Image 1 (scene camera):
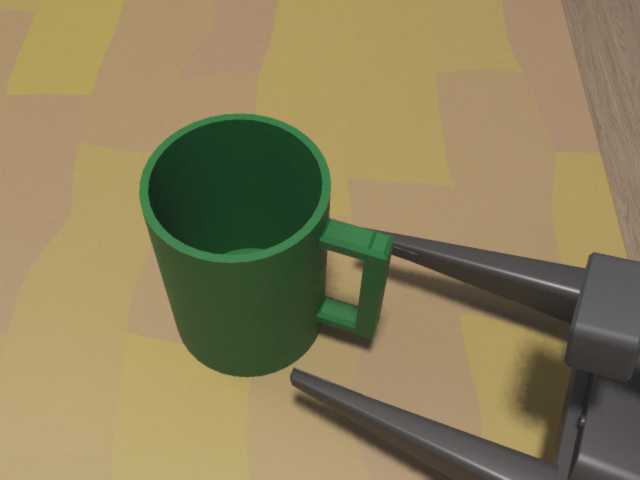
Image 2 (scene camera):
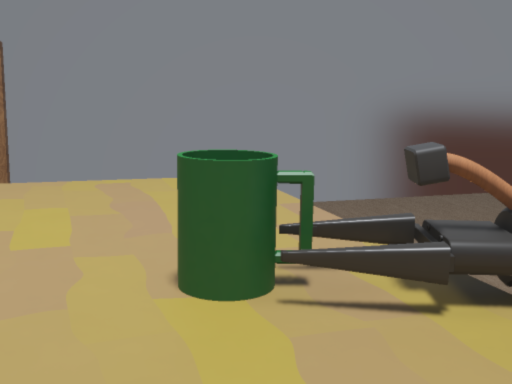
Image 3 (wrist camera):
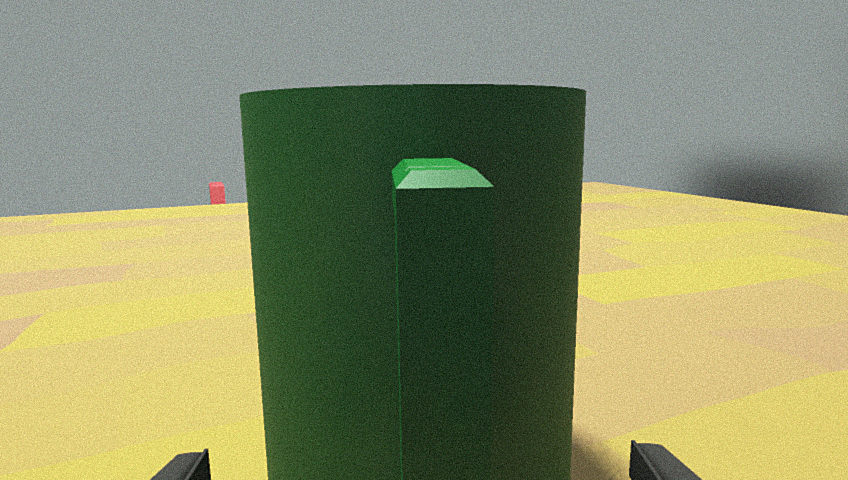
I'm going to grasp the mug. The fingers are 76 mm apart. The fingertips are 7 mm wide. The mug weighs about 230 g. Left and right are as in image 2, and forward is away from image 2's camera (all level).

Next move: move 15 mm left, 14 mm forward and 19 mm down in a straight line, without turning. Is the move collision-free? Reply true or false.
false
